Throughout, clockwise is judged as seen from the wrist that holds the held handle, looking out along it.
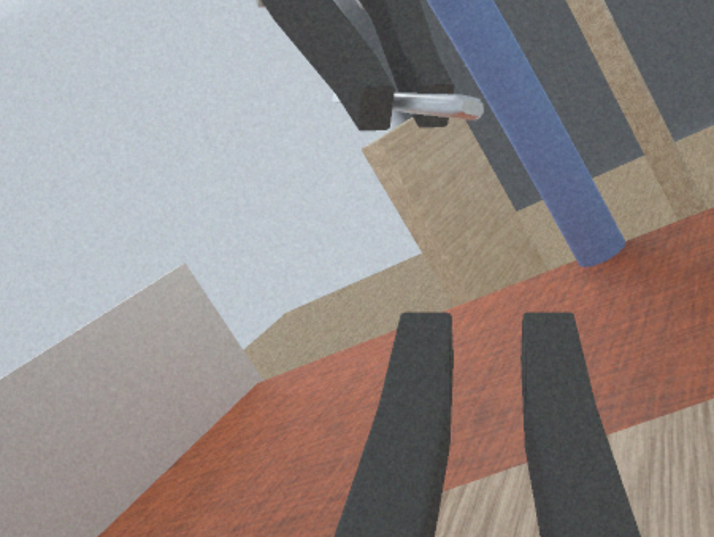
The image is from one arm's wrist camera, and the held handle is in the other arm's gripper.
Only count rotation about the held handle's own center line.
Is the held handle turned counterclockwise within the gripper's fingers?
Yes
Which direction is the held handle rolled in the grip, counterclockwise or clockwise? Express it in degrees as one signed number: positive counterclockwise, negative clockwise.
13
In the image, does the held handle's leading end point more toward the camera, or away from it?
Toward
